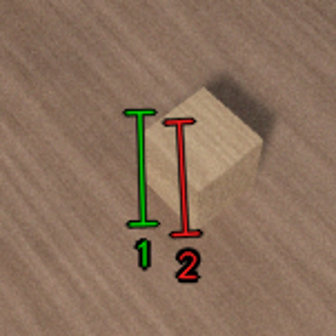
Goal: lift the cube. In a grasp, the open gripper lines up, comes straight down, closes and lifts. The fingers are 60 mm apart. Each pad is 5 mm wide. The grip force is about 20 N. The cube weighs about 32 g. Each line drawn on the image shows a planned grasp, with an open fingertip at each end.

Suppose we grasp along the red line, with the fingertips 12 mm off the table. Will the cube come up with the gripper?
No
